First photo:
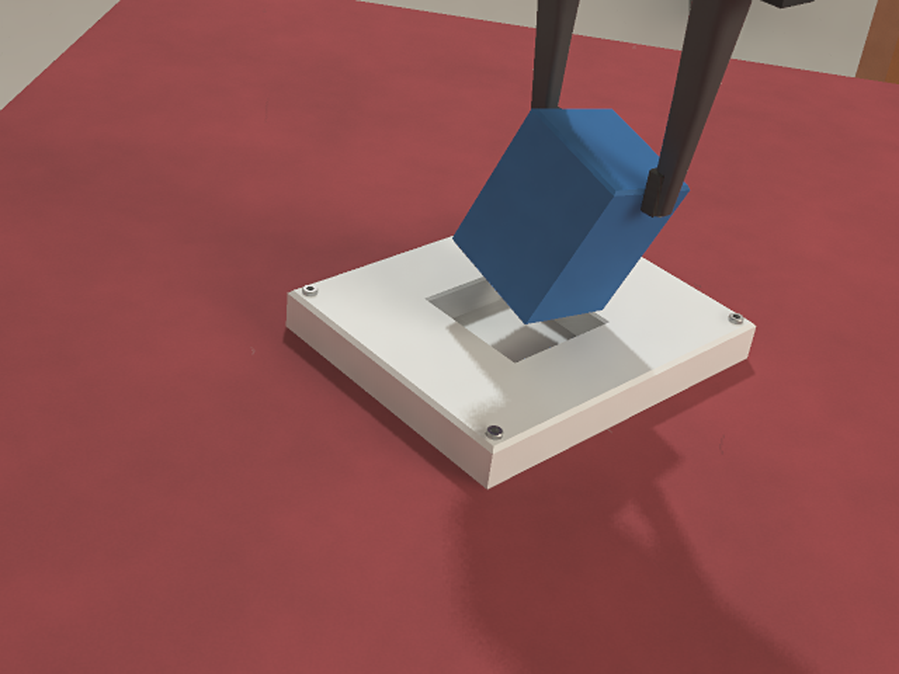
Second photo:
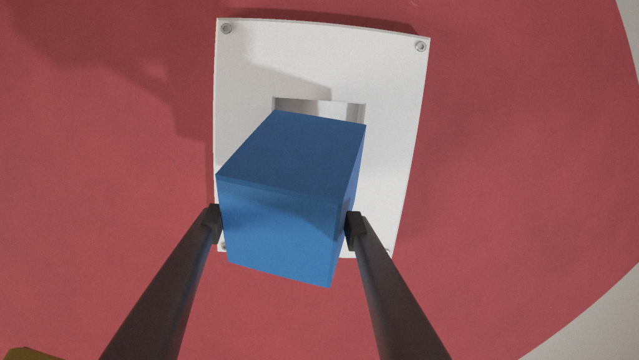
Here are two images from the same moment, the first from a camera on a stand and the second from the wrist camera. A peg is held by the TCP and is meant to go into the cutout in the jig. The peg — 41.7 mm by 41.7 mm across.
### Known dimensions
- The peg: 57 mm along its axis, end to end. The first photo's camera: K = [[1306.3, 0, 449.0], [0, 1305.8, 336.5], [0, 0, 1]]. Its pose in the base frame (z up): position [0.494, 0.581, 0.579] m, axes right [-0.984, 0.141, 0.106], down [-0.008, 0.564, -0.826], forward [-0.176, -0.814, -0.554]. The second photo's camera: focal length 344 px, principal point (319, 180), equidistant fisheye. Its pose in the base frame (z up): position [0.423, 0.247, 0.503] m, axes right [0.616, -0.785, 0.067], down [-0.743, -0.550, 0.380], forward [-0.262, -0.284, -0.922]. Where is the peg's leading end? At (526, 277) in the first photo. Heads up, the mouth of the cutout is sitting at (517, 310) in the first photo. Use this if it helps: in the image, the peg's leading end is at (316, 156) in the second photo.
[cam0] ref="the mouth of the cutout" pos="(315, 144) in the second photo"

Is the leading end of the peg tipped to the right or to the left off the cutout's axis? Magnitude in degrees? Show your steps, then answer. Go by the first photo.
Leading end at (526, 277)
50 mm back along its center line: (602, 164)
If it were straight, that would be at (548, 145)
The difference has a component of 56.4 px to the right
At about 3.11 px/mm, that's 56.4 / 3.11 = 18.1 mm
Its back end leans asin(18.1 / 50) = 21° that way, so its leading end points to the left
So: 21 degrees left
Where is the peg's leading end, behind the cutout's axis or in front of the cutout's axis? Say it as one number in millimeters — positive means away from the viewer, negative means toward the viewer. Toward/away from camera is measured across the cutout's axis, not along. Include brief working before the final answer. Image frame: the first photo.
The first photo: leading end at (526, 277), cutout at (517, 310)
The second photo: leading end at (316, 156), cutout at (315, 144)
Let g be the gap along the axis, d the offset away from the first photo's camera, and s the offset to the right in the first photo
s ≈ 1.4 mm
In the first photo it looks 11.8 mm out along the axis: 0.85 g + 0.53 d = 11.8
In the second photo it looks 5.7 mm out along the axis: 0.29 g + 0.86 d + 0.41 s = 5.7
Solving: g = 12.9 mm, d = 1.6 mm
So: 1.6
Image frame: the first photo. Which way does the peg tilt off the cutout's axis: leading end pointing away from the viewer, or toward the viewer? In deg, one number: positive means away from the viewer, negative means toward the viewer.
1
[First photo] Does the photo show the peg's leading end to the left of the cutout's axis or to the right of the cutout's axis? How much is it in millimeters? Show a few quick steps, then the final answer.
Leading end at (526, 277), cutout at (517, 310)
Gap along the axis ≈ 12.9 mm
Pushed straight in, it lands at (521, 308)
Its miss has a component of 4.1 px to the right
Scale that way ≈ 2.87 px/mm
Offset = 4.1 / 2.87 = 1.4 mm
So: 1.4 mm right
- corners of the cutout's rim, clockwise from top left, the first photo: (428, 299), (519, 265), (605, 321), (514, 360)
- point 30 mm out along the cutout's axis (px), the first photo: (529, 235)
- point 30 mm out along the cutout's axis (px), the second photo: (319, 164)
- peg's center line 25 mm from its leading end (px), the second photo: (301, 185)
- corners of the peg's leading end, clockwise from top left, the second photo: (277, 111), (363, 125), (353, 197), (277, 182)
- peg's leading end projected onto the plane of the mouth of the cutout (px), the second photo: (315, 148)
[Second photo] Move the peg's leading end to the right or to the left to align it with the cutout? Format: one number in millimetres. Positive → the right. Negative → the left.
0.6
